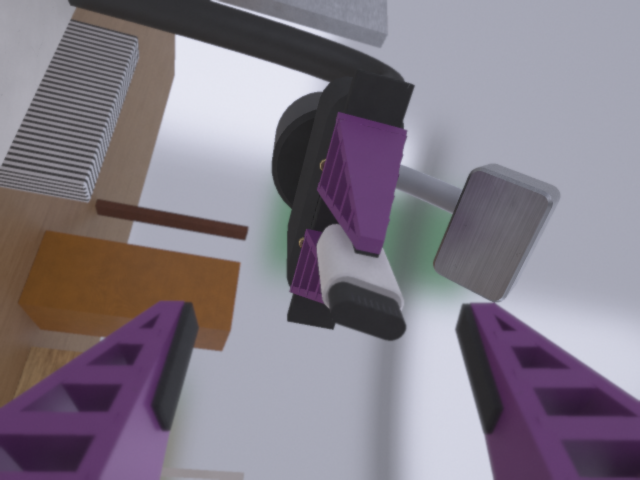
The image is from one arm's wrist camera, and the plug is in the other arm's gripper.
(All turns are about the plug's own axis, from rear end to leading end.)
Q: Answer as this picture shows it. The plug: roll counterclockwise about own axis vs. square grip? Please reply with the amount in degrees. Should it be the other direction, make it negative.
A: -9.0
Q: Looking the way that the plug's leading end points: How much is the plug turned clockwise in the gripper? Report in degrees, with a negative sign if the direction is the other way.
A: -9.0
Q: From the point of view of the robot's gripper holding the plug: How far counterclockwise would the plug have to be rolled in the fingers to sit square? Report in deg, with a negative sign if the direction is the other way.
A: -9.0
